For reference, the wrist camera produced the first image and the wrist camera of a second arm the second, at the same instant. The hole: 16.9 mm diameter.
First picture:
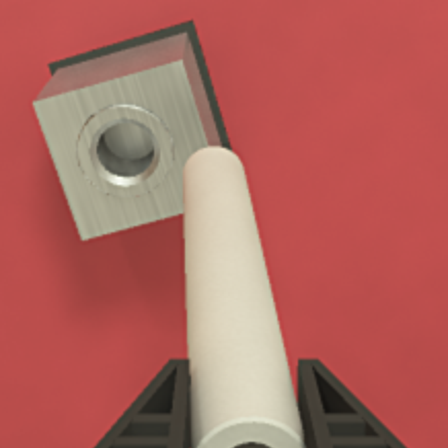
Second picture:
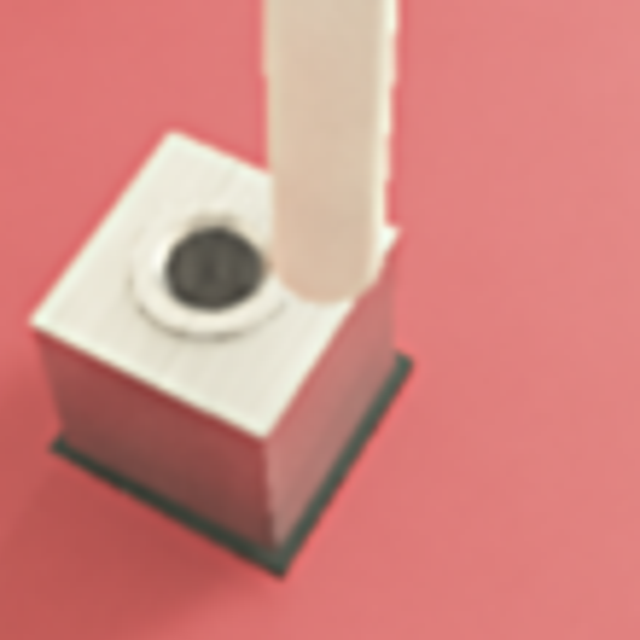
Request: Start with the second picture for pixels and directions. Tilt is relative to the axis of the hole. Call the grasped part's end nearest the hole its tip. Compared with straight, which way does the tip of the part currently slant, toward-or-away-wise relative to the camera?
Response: Away from the camera

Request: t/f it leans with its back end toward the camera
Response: true

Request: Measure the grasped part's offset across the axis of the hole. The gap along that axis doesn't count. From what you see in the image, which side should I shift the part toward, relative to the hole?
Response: The left

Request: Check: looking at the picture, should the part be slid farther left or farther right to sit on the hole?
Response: Farther left

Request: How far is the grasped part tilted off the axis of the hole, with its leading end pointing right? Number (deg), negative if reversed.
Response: -2

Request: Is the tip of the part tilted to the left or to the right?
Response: The tip is tilted to the left.

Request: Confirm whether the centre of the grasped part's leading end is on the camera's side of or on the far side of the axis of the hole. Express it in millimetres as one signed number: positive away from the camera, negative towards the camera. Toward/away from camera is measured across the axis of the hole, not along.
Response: -19

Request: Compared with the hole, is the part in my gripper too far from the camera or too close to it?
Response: It's too close to the camera.
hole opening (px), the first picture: [124, 152]
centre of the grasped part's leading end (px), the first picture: [213, 176]
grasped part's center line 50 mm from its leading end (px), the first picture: [223, 254]
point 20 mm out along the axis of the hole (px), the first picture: [117, 175]
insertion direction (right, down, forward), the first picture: [0.00, -0.29, 0.96]
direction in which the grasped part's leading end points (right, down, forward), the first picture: [-0.05, -0.29, 0.96]
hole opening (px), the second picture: [211, 262]
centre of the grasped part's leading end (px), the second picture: [326, 258]
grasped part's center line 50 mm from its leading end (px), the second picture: [329, 52]
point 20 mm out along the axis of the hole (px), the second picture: [202, 192]
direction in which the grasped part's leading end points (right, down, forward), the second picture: [0.05, 0.56, 0.83]
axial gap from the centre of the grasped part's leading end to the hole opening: 26 mm
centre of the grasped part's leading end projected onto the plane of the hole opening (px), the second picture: [330, 348]
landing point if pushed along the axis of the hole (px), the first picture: [214, 146]

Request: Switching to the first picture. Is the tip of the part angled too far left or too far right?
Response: Too far left

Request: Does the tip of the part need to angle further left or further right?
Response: Further right
